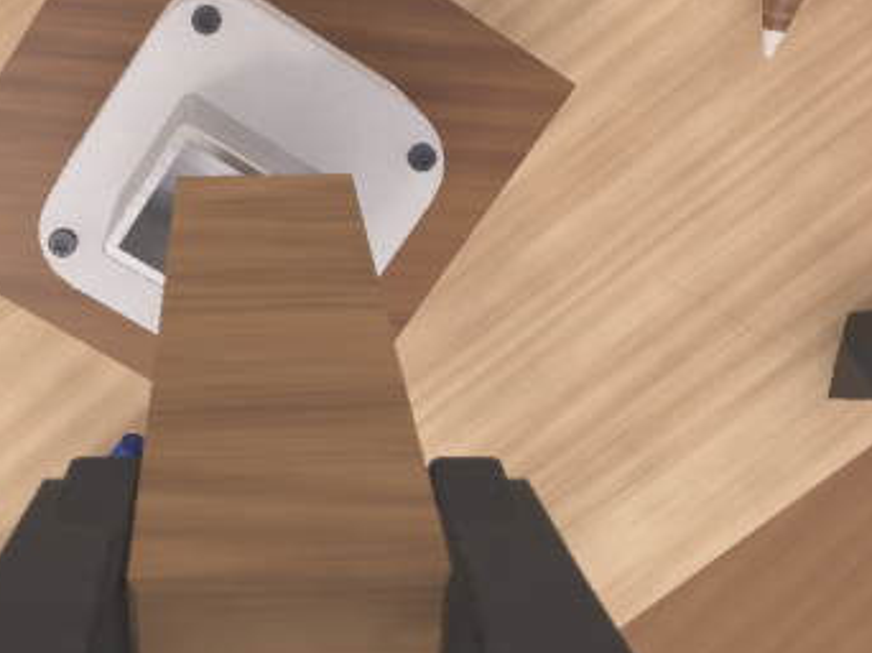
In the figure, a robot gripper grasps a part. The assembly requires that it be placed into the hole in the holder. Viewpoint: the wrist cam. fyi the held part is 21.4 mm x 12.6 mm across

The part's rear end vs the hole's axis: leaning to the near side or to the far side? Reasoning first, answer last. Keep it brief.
Tip at [264, 218]
50 mm back along its center line: [281, 502]
If it were straight, that would be at [293, 419]
The difference has a component of 85.0 px to the far side
At about 11.43 px/mm, that's 85.0 / 11.43 = 7.4 mm
Its rear end leans asin(7.4 / 50) = 9° that way, so its tip points to the near side
Answer: Far side
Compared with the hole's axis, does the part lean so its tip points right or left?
Right
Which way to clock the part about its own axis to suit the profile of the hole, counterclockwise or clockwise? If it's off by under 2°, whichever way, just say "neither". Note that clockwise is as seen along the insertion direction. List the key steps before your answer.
Across its tip, its midline runs from [183, 219] to [344, 217]
Matched to the hole, that would run from [196, 179] to [330, 256]
So it's rolled about 33° counterclockwise
Answer: Clockwise
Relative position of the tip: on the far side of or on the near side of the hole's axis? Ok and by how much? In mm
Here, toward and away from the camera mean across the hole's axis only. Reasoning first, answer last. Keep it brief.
Tip at [264, 218], hole at [235, 244]
Gap along the axis ≈ 7.8 mm
Pushed straight in, it lands at [261, 200]
Its miss has a component of 41.6 px to the near side
Scale that way ≈ 7.17 px/mm
Offset = 41.6 / 7.17 = 5.8 mm
Answer: 5.8 mm to the near side
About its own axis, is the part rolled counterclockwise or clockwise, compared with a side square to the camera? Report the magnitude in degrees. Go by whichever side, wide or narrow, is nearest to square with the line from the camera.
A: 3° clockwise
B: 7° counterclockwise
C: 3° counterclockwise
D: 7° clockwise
A
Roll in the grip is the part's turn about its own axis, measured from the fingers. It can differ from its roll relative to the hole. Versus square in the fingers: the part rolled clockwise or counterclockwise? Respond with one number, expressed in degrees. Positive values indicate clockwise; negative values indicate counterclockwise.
0
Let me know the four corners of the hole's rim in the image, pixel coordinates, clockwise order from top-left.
[187, 139], [352, 241], [281, 344], [116, 247]
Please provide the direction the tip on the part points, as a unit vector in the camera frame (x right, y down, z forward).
[-0.05, -0.35, 0.94]
